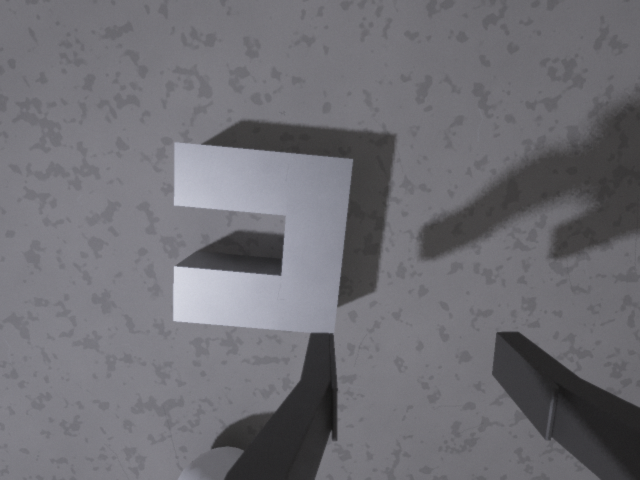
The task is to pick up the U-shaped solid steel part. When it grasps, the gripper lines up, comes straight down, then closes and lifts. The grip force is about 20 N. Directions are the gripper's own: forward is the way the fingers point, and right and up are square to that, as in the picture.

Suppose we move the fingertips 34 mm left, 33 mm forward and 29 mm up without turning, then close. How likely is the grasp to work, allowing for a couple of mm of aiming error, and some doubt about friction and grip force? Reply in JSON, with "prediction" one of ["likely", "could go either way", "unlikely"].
{"prediction": "unlikely"}
